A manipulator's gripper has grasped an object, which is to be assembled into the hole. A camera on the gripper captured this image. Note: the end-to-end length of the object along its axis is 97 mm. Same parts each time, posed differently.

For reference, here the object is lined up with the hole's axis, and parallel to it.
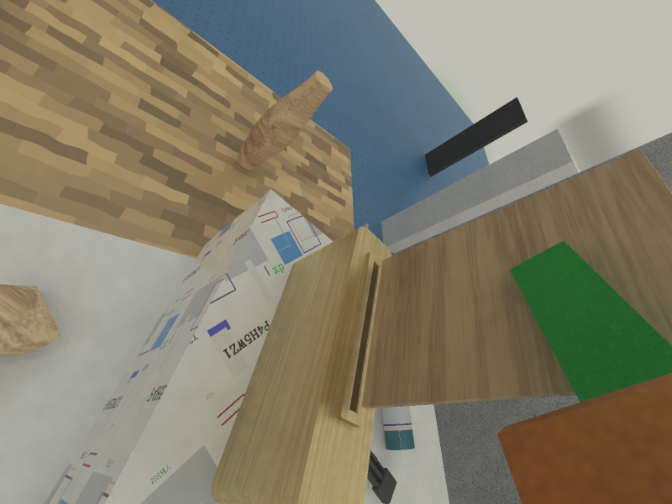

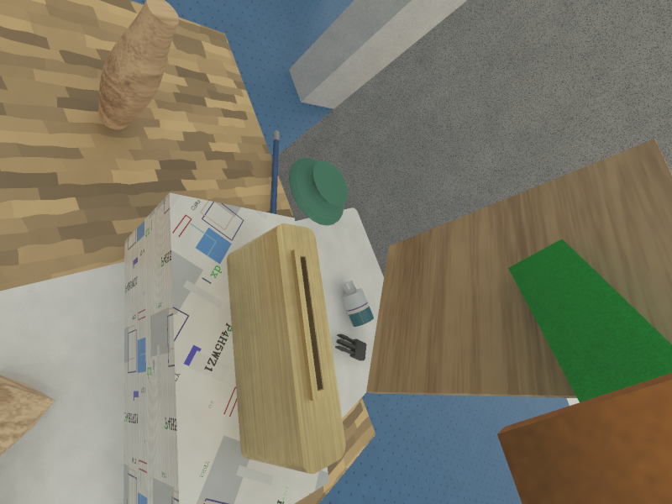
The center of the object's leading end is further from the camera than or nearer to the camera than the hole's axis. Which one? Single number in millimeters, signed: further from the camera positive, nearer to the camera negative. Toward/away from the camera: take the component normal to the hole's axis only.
0.3
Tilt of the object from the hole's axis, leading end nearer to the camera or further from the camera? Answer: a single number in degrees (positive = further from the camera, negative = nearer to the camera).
5.3
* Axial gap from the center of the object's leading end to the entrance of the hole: 44.3 mm

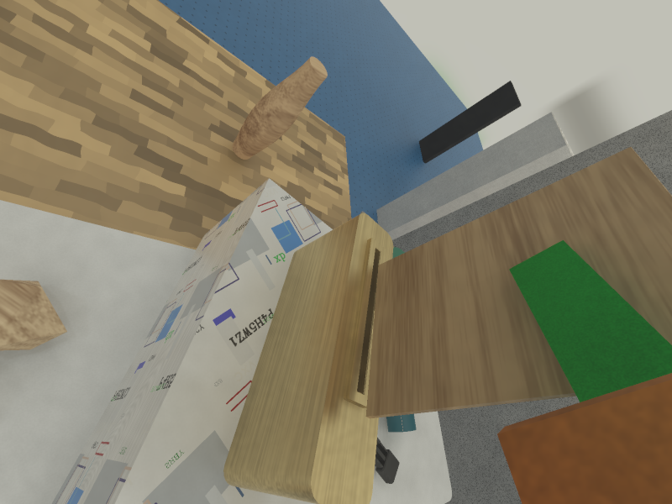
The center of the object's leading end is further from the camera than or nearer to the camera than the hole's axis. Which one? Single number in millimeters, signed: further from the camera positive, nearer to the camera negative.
-5.2
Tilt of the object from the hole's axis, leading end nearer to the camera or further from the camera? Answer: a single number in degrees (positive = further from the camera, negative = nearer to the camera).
-1.7
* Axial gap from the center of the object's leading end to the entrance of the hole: 2.8 mm

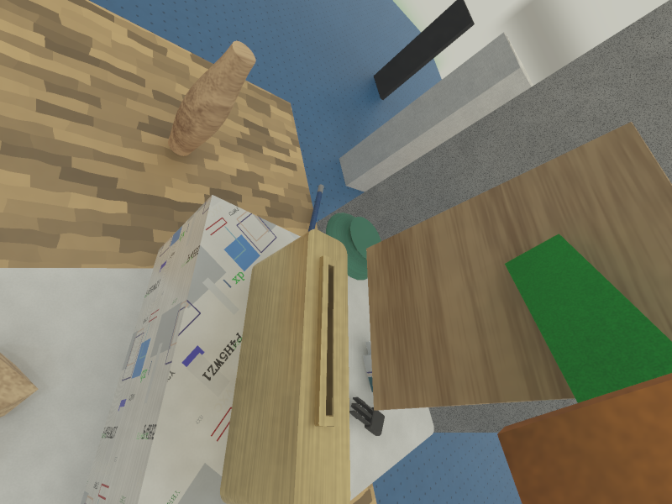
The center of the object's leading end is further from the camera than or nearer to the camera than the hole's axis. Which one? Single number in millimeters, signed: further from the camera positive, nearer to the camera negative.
0.1
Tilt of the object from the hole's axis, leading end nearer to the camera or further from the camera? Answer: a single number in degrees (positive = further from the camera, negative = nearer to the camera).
-0.1
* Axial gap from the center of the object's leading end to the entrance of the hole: 24.4 mm

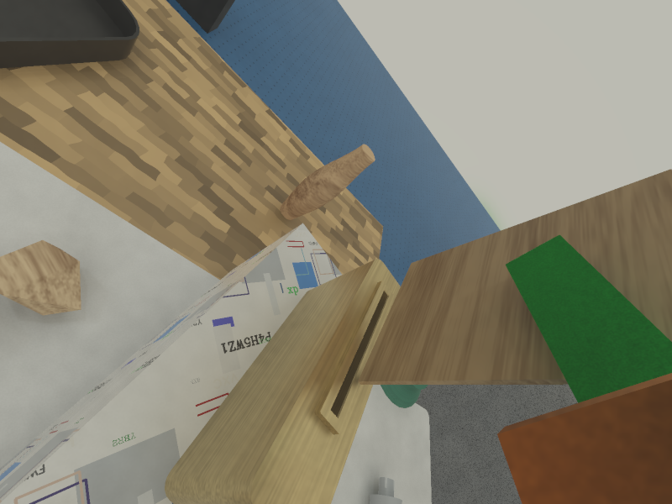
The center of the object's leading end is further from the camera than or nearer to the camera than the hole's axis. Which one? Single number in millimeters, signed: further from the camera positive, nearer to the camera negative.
12.4
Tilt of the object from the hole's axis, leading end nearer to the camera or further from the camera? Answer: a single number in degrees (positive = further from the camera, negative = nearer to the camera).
11.1
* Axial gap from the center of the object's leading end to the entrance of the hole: 7.6 mm

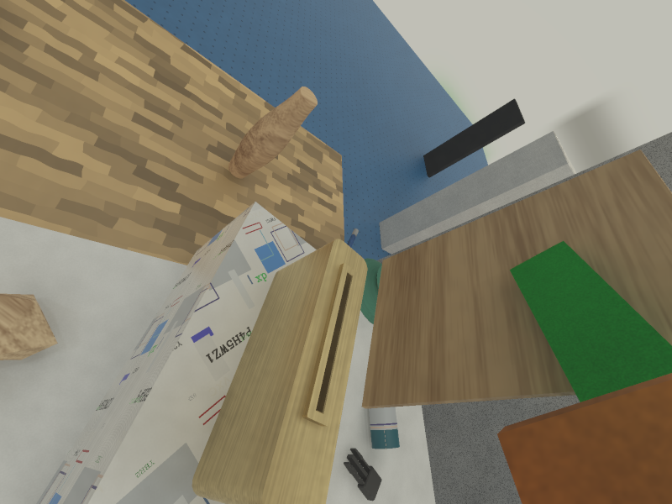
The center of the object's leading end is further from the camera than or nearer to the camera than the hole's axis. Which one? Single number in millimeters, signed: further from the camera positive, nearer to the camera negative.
-0.2
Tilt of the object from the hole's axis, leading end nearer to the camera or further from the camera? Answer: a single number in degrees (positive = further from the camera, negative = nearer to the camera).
0.0
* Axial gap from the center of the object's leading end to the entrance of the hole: 22.8 mm

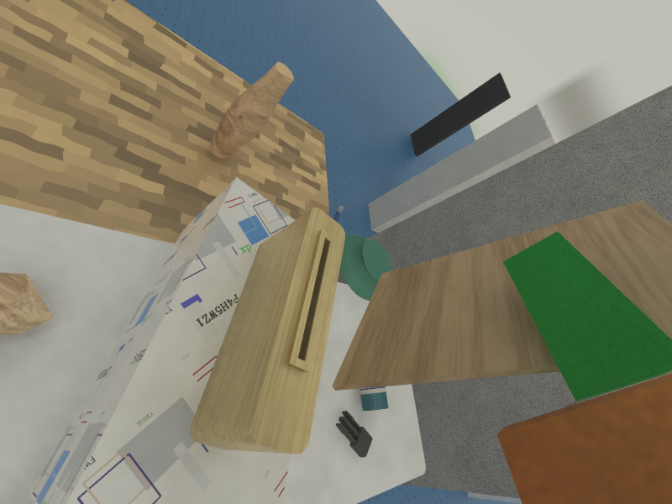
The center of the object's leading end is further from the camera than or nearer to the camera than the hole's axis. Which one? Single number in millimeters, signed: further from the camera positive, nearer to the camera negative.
-13.7
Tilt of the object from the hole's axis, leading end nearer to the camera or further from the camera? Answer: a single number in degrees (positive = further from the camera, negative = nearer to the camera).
-9.4
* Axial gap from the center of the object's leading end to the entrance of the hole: 33.1 mm

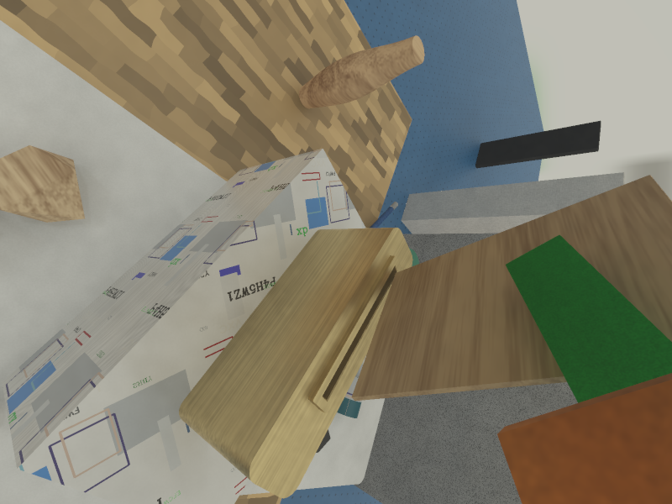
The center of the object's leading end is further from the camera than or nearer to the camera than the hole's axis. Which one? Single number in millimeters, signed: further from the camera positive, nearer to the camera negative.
-2.4
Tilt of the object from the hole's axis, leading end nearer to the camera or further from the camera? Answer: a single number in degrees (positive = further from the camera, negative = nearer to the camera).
6.6
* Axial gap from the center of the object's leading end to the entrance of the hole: 8.5 mm
